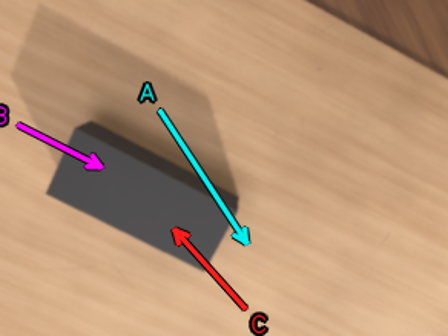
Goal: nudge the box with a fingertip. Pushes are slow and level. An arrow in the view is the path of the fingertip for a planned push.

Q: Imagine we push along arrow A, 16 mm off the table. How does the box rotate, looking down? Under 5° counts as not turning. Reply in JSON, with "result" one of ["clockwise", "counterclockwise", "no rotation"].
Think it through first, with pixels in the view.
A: The push goes from (160, 111) to (246, 242).
In the view, it goes mostly down.
The center of mass is at (147, 195).
The push's line passes right of the center of mass.
Pushing down, right of the center of mass, turns it clockwise.
Answer: {"result": "clockwise"}
